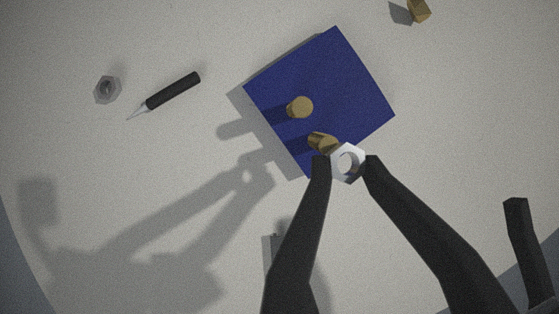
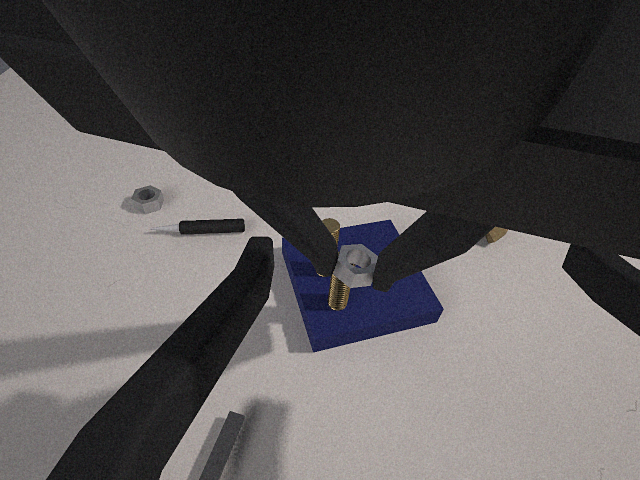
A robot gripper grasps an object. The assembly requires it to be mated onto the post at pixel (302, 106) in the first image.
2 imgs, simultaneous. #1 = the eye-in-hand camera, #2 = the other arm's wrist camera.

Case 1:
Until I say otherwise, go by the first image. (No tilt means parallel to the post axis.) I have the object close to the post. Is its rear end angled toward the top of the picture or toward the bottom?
Top

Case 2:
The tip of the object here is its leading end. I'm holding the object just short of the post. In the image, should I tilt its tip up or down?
Up
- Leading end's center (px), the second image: (353, 272)
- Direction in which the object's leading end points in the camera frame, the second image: [-0.20, 0.72, 0.66]
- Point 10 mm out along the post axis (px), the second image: (331, 211)
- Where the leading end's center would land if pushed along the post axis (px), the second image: (352, 274)

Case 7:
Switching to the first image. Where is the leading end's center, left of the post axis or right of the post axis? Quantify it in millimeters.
Right, 21.5 mm

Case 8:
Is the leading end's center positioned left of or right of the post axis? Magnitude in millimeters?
Right, 21.5 mm

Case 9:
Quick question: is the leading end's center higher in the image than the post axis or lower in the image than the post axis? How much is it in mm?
Lower, 29.9 mm

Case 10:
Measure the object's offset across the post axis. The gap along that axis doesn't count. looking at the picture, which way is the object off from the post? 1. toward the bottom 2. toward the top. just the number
1
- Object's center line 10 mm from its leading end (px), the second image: (358, 258)
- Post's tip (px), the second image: (330, 224)
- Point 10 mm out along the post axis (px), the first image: (305, 106)
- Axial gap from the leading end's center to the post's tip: 1.7 mm
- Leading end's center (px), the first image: (341, 162)
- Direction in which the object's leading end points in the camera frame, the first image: [-0.15, -0.03, 0.99]

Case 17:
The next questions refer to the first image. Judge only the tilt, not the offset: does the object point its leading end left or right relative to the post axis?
Left

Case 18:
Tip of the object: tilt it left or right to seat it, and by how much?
Right by 6°
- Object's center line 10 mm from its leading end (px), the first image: (348, 163)
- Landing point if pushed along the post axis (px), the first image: (340, 162)
